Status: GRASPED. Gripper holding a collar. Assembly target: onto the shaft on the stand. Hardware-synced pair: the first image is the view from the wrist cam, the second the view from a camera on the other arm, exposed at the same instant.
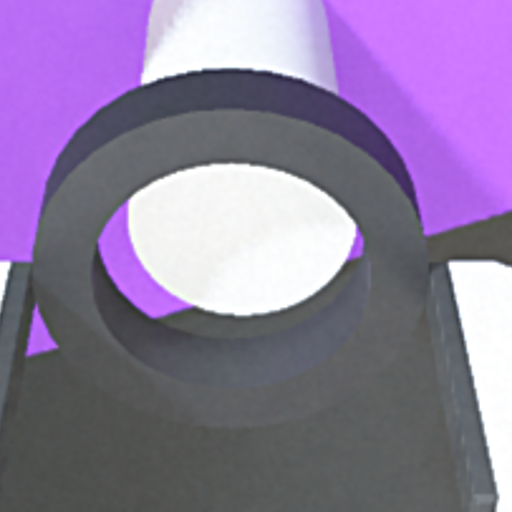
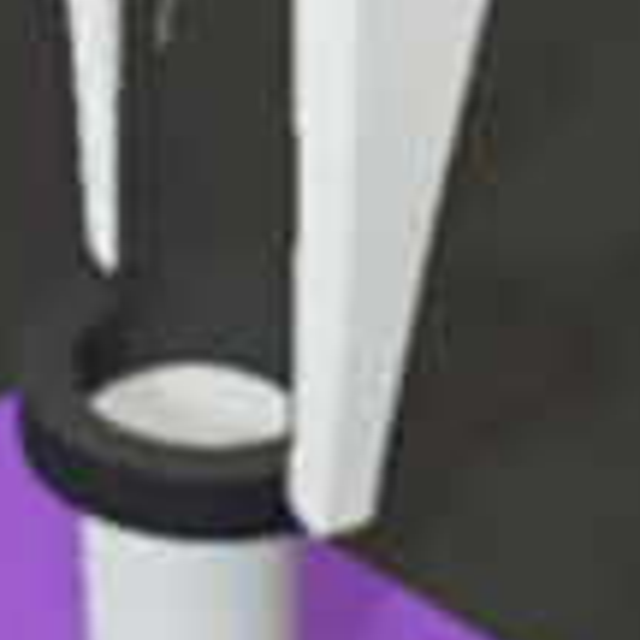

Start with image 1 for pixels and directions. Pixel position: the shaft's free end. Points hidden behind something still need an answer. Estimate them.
(242, 221)
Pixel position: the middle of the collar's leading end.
(231, 235)
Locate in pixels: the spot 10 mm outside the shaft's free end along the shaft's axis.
(244, 281)
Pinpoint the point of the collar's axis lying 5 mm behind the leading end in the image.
(232, 267)
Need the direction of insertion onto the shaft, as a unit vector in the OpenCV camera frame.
[-0.06, -0.61, 0.79]
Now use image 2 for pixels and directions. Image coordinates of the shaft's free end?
(191, 433)
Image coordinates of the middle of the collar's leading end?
(205, 429)
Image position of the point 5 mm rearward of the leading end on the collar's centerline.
(207, 385)
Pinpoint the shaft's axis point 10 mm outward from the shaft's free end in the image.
(189, 345)
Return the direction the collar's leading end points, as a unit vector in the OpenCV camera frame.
[-0.04, 0.75, 0.66]
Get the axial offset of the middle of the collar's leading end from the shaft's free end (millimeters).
0.9 mm
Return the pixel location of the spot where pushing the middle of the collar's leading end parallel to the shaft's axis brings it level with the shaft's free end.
(205, 436)
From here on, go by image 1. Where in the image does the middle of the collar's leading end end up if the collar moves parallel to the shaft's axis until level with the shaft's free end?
(231, 230)
